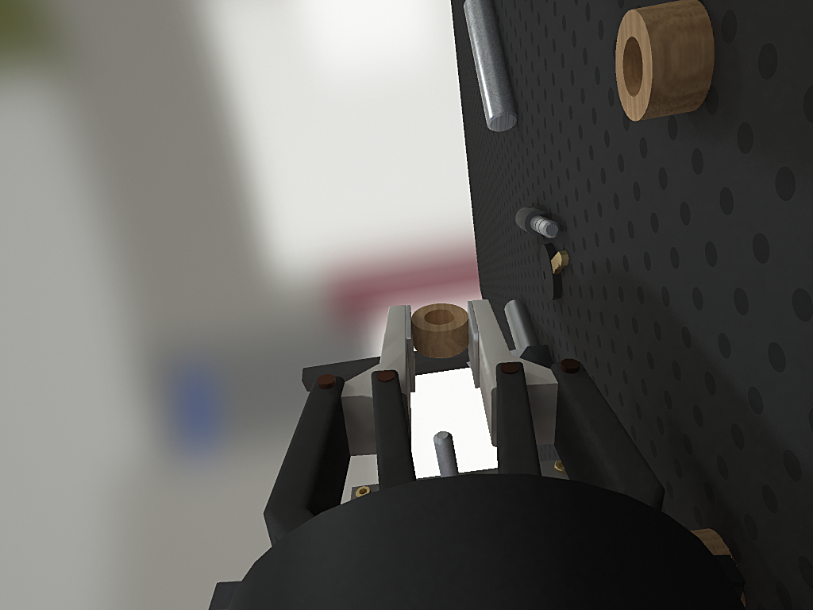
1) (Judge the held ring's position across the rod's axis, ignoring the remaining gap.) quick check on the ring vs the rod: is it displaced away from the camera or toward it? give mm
away from the camera, 1.0 mm

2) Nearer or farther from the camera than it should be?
farther

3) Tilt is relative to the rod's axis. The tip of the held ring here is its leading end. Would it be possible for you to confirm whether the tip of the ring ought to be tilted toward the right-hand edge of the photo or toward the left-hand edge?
It ought to be tilted toward the right-hand edge.

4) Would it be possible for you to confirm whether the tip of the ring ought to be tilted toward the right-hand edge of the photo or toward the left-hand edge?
It ought to be tilted toward the right-hand edge.

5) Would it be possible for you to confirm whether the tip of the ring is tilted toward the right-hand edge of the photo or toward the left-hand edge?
It is tilted toward the left-hand edge.

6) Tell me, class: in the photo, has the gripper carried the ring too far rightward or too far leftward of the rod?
It has carried it too far rightward.
